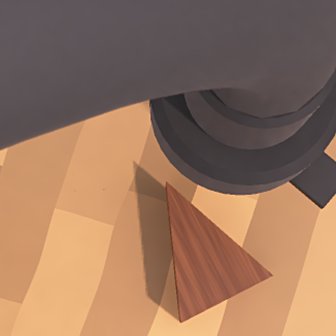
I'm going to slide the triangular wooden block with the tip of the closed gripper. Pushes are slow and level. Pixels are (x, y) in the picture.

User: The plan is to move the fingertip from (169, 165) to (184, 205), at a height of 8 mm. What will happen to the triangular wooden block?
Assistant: It slides, and turns counterclockwise by about 10° (seen from above).
